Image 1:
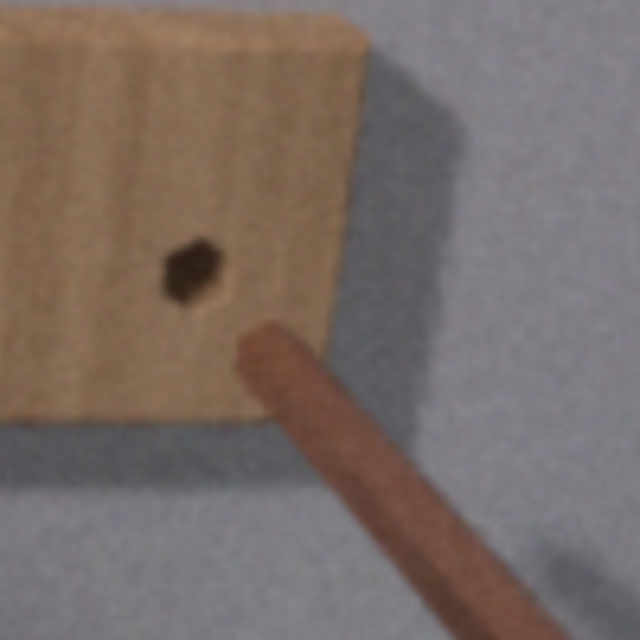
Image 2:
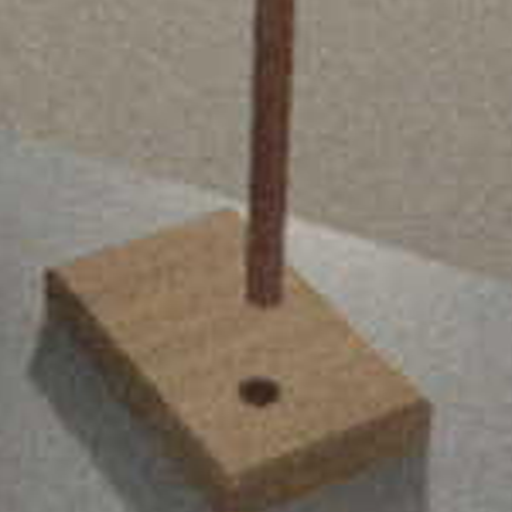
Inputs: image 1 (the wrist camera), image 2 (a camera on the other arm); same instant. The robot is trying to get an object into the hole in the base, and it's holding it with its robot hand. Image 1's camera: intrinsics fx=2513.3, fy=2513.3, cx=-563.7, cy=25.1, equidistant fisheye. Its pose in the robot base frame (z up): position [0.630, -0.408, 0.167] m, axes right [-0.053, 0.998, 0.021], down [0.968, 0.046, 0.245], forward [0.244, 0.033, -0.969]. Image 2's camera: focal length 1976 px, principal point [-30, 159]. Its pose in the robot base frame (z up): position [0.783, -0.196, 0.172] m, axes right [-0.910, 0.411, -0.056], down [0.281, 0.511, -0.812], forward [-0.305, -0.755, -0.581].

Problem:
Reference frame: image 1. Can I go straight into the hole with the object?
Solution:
Yes. It's lined up and straight, so push it straight in.
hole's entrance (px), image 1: [197, 277]
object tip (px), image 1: [265, 352]
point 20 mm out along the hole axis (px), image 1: [291, 384]
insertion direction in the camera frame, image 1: [-0.02, -0.25, 0.97]
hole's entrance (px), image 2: [259, 391]
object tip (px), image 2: [263, 298]
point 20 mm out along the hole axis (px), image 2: [264, 262]
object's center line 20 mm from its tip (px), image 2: [268, 160]
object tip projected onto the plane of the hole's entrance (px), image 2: [260, 391]
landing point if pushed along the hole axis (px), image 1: [197, 276]
